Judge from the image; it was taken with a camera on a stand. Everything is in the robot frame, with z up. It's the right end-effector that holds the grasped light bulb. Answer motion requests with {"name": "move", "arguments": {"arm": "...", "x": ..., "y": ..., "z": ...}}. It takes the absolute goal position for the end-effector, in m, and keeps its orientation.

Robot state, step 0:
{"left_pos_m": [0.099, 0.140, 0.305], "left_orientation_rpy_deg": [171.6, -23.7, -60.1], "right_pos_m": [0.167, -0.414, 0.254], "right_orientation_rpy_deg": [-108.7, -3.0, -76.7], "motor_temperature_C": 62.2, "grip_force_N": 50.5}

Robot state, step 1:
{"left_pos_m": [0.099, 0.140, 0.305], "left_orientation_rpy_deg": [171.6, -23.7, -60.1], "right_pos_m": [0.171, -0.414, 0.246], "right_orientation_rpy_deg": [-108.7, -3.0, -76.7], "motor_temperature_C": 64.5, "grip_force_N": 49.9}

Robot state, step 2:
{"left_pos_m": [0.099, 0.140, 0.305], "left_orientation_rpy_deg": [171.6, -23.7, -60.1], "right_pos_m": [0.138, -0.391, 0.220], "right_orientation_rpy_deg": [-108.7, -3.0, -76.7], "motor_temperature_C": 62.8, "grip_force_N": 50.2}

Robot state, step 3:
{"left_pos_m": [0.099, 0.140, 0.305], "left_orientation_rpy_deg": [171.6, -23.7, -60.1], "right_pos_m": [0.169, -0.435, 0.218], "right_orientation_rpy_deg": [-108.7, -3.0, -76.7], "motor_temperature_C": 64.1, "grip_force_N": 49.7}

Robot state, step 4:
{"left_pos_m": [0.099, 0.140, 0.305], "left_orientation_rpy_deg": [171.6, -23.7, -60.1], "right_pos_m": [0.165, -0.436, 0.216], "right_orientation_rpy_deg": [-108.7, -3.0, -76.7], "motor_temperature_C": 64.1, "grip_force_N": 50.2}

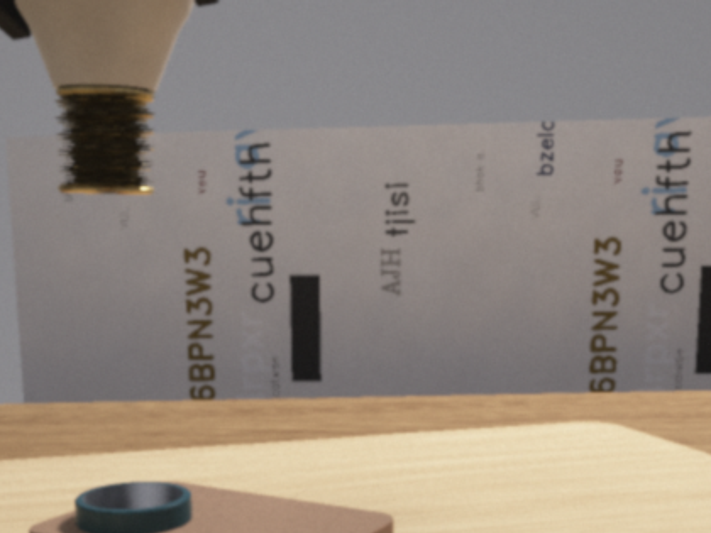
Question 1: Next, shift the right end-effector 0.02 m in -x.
{"name": "move", "arguments": {"arm": "right", "x": 0.145, "y": -0.436, "z": 0.216}}
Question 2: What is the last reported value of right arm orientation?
[-108.7, -3.0, -76.7]
